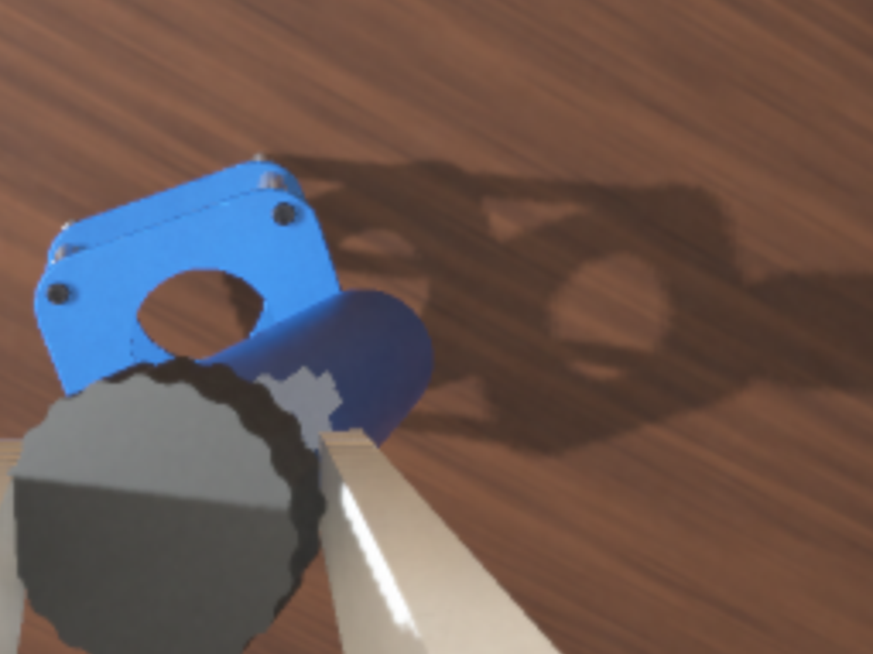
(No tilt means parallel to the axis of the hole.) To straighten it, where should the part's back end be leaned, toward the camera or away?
It should be leaned away from the camera.
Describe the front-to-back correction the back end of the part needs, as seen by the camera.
Leaning away from the camera
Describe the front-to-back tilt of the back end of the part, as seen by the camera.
Leaning toward the camera
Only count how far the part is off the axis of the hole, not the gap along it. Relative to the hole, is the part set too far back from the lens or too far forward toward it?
Too far back from the lens, 10 mm.
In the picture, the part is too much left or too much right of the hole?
Too much right
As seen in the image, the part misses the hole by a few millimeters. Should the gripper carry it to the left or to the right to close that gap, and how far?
To the left, 27 mm
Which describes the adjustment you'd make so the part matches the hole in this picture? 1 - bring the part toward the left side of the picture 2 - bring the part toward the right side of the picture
1
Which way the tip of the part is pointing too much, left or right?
It points too much to the right.
